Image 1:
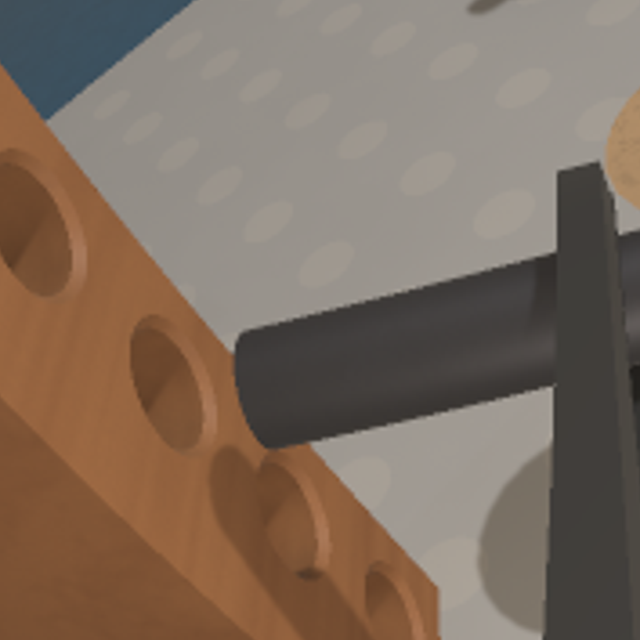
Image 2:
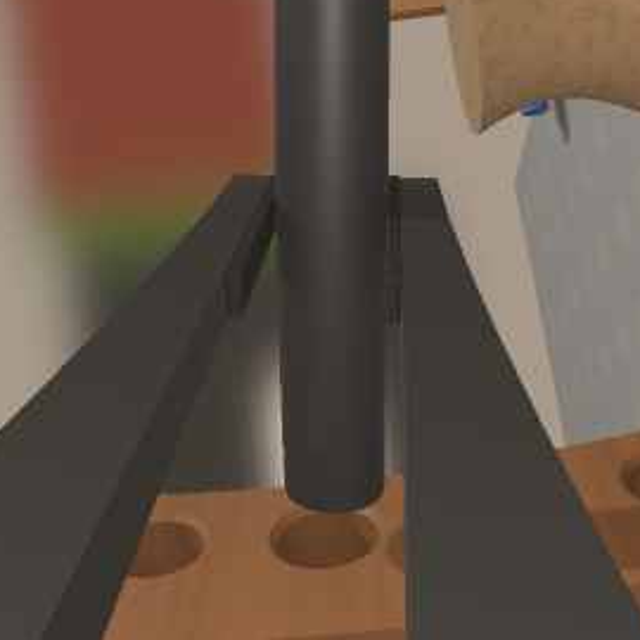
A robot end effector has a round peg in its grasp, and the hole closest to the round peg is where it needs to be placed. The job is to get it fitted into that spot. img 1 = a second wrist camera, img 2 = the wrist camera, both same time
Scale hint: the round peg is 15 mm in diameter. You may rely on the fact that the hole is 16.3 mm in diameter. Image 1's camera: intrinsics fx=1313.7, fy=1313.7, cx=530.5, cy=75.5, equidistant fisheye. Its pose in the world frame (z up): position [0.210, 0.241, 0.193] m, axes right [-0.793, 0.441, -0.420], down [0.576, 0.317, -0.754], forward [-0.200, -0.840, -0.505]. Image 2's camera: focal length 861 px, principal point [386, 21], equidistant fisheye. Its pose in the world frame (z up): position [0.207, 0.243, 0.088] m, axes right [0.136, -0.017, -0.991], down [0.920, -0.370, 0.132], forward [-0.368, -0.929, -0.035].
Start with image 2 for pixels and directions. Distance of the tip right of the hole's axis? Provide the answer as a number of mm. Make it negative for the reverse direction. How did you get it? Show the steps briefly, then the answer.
Tip at [334, 485], hole at [327, 532]
Gap along the axis ≈ 11.2 mm
Pushed straight in, it lands at [345, 541]
Its miss has a component of 16.5 px right
Scale that way ≈ 6.36 px/mm
Offset = 16.5 / 6.36 = 2.6 mm
So: 2.6

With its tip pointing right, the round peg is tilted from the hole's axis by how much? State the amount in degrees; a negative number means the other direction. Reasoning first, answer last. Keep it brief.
Tip at [334, 485]
50 mm back along its center line: [331, 169]
If it were straight, that would be at [279, 171]
The difference has a component of 51.7 px right
At about 7.51 px/mm, that's 51.7 / 7.51 = 6.9 mm
Its back end leans asin(6.9 / 50) = 8° that way, so its tip points left
So: -8

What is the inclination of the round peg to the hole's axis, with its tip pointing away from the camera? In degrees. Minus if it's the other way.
2

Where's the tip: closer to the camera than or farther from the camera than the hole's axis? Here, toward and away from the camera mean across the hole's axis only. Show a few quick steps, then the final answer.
Image 2: tip at [334, 485], hole at [327, 532]
Image 1: tip at [260, 390], hole at [175, 385]
Let g be the gap along the axis, d the offset away from image 2's camera, and s the offset to the right in image 2
s ≈ 2.6 mm
In image 2 it looks 7.1 mm out along the axis: 0.8 g + 0.6 d - 0.01 s = 7.1
In image 1 it looks 4.1 mm across the axis (down is positive): -0.71 d + 0.7 s = 4.1
Solving: g = 11.3 mm, d = -3.2 mm
So: closer

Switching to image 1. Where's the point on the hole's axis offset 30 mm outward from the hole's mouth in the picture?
[383, 307]

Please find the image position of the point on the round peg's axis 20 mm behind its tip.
[414, 353]

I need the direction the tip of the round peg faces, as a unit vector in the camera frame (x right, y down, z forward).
[-0.96, 0.27, 0.11]

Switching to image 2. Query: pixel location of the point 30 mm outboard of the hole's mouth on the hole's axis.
[295, 373]

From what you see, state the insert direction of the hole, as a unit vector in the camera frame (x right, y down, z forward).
[0.13, 0.99, 0.06]

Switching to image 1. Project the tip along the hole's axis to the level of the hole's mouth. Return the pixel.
[185, 417]
